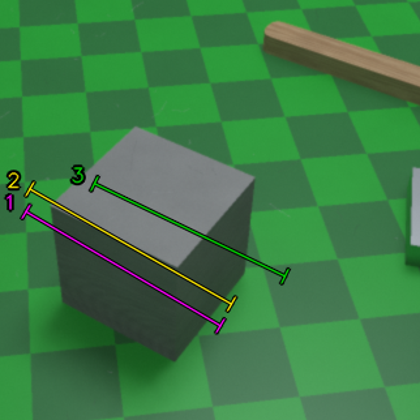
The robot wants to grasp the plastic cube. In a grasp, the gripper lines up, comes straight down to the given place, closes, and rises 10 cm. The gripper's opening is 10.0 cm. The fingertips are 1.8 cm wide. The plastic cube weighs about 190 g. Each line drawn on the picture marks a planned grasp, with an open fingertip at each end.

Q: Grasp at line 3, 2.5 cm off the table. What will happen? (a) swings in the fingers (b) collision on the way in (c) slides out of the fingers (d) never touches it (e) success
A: e
